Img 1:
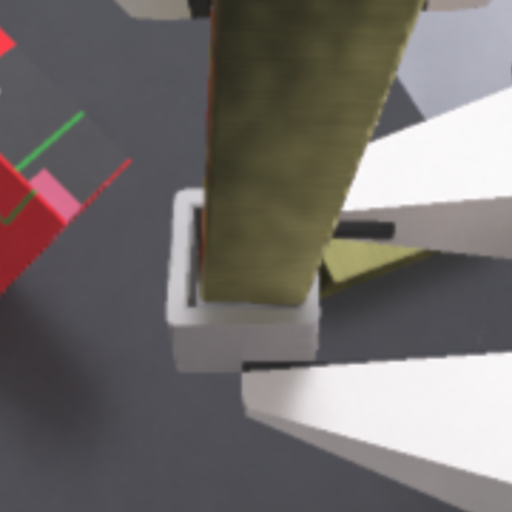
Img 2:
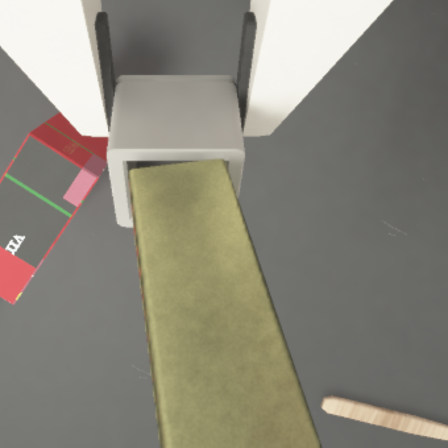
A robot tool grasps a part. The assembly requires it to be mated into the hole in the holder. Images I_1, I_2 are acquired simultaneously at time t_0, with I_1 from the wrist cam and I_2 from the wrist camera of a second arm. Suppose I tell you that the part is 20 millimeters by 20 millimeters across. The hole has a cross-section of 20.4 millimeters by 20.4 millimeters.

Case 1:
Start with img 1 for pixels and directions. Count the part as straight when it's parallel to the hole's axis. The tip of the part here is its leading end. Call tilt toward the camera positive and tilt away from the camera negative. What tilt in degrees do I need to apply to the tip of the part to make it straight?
+10°
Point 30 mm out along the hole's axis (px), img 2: x=175, y=330
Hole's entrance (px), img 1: x=244, y=254
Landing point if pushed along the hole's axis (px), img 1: x=254, y=255
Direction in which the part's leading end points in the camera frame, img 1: [-0.09, 0.51, 0.86]
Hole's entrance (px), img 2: x=175, y=192
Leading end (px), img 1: x=254, y=249
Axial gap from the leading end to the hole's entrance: 2.4 mm
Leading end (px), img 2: x=177, y=196
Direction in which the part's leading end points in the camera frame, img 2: [-0.16, -0.66, 0.74]
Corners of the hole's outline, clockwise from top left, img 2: x=126, y=162, x=225, y=162, x=219, y=218, x=132, y=218
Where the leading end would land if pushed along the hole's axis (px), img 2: x=177, y=187
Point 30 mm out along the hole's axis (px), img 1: x=240, y=173
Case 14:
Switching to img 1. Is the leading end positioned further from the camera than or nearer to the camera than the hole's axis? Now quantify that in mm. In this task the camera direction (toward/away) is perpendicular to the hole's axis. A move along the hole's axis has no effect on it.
0.4 mm nearer
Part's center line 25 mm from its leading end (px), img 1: x=262, y=206
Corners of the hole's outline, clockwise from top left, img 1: x=193, y=206, x=296, y=205, x=298, y=305, x=187, y=305
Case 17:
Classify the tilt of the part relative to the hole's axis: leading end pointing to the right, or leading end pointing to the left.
Left
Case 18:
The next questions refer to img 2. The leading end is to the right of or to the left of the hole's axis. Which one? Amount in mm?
0.3 mm right
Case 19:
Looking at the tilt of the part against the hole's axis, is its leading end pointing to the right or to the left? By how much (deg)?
9° left
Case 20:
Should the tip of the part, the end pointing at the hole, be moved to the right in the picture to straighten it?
Yes
